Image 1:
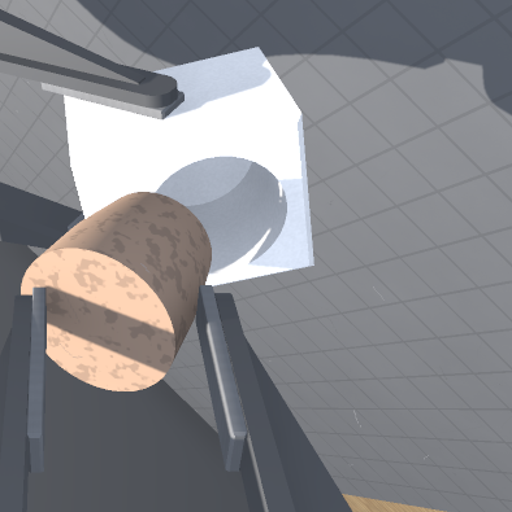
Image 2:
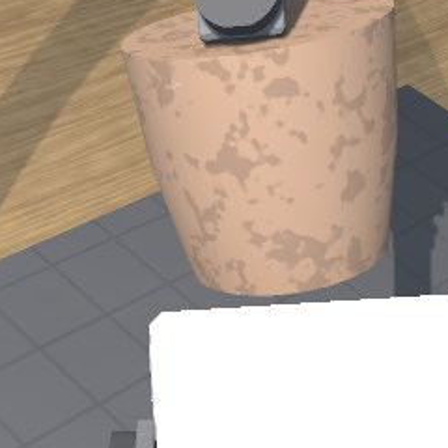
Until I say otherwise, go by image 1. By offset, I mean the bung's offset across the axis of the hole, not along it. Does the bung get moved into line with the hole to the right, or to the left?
right
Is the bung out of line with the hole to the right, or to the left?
left
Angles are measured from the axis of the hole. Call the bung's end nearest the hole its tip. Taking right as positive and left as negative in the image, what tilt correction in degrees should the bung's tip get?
-29°
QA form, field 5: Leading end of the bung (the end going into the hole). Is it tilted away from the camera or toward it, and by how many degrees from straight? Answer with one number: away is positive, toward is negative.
11°
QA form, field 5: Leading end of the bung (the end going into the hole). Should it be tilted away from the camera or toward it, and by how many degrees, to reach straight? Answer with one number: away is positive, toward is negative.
-11°
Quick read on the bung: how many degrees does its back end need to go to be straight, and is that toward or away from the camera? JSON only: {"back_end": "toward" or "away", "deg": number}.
{"back_end": "away", "deg": 11}
